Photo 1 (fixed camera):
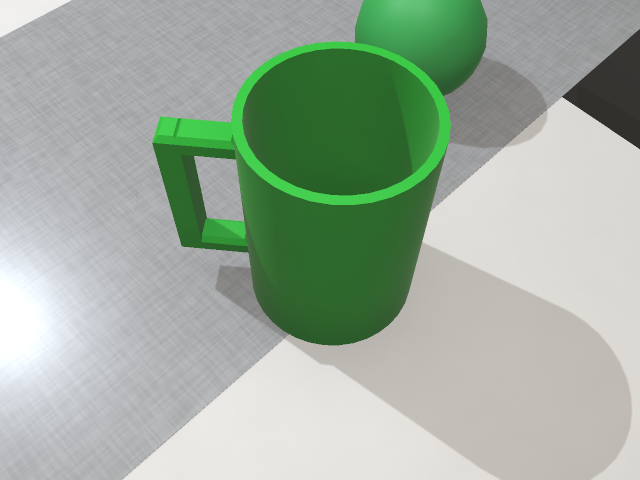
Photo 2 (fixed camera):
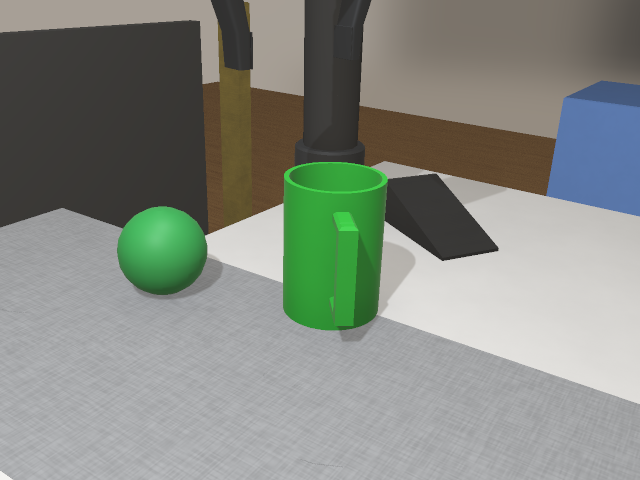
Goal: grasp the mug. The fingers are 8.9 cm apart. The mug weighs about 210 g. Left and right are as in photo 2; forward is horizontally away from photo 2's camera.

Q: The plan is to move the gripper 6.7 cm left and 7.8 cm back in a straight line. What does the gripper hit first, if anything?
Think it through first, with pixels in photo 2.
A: Path of the gripper's tip: (296, 62) to (180, 77)
Height above the table: 16.5 cm to 16.5 cm
Nothing is in the way.
Answer: Nothing
